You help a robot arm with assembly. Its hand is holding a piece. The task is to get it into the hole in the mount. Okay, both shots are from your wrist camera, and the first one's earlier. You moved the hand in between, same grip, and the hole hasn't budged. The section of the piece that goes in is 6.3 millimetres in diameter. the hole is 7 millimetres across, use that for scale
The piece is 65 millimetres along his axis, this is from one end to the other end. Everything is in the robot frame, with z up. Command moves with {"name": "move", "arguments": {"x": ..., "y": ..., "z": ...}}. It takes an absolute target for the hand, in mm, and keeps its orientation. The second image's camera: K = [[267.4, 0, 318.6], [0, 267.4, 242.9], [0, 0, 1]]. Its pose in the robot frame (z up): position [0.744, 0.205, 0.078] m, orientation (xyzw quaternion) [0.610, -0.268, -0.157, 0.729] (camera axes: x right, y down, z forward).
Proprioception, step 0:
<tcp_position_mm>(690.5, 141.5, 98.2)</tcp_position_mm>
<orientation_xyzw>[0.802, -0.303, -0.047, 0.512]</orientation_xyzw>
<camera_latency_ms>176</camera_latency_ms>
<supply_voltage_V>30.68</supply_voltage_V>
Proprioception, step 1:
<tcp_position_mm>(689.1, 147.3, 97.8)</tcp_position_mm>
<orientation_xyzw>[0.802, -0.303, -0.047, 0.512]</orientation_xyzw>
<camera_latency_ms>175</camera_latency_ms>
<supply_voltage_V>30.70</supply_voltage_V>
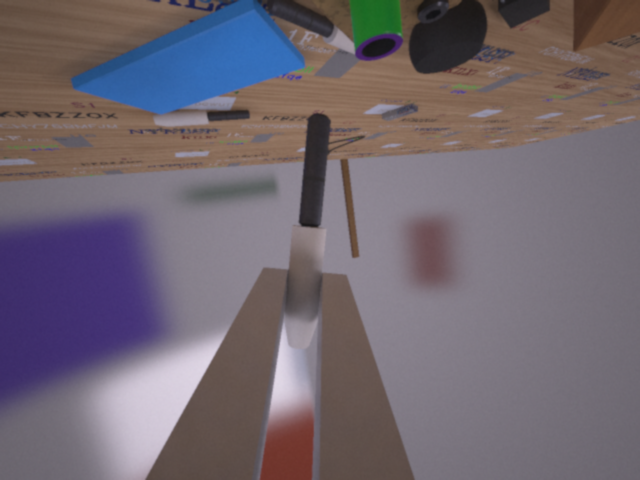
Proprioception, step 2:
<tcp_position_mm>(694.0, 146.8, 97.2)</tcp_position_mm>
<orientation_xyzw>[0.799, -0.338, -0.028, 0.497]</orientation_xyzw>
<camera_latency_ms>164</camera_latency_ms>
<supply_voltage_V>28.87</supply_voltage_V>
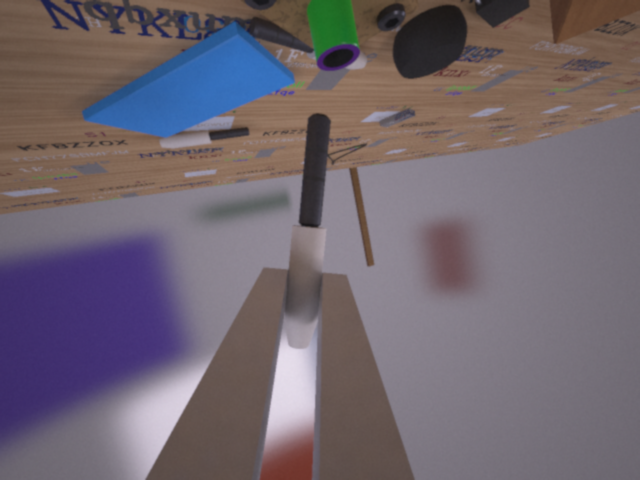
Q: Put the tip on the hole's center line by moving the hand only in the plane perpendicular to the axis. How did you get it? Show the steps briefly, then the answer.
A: Now at (694.0, 146.8, 97.2)
Move by (11.4, 6.7, 0.0)
x: 694.0 + 11.4 = 705.4
y: 146.8 + 6.7 = 153.5
z: 97.2 + 0.0 = 97.2
Final answer: {"name": "move", "arguments": {"x": 705.4, "y": 153.5, "z": 97.2}}

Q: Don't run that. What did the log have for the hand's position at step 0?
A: (690.5, 141.5, 98.2)

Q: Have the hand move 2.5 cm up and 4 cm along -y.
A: {"name": "move", "arguments": {"x": 694.0, "y": 106.8, "z": 122.2}}
